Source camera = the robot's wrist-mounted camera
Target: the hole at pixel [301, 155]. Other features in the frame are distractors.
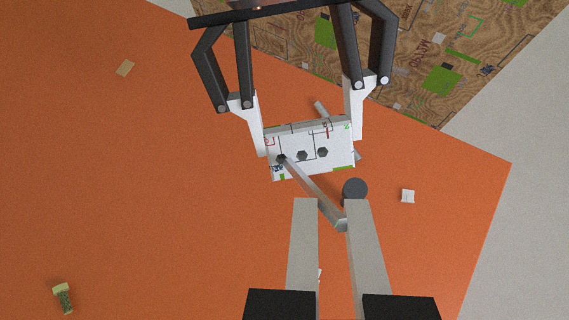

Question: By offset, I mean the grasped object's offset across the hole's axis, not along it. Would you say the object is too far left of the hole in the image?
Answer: Yes

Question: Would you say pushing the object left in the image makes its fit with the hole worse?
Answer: Yes

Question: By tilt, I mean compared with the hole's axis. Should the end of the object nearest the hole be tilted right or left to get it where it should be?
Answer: right

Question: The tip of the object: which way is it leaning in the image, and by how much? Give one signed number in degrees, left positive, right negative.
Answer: 13°

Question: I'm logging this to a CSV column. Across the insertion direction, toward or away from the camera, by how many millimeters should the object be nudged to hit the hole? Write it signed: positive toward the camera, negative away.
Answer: 2.6

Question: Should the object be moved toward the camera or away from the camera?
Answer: toward the camera

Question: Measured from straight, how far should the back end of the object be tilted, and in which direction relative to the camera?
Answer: 2°, away from the camera

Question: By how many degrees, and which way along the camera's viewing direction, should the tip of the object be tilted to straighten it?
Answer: 2° toward the camera
